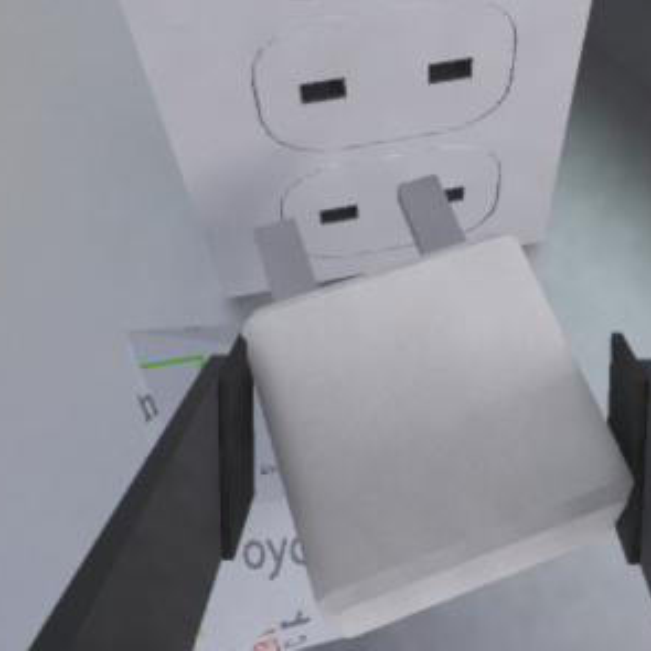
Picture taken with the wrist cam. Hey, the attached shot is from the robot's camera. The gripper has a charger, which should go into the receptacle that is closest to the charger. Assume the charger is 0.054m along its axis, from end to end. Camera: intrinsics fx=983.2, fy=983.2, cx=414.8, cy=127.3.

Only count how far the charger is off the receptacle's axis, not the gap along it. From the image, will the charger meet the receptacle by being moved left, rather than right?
No

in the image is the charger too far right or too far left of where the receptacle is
too far left

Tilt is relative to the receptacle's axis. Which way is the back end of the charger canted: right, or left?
It's canted right.

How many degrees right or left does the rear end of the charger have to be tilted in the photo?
9° left.

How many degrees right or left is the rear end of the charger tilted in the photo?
9° right.

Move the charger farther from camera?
Yes

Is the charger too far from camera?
No

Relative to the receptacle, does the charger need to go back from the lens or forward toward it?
Back from the lens, 6.5 mm.
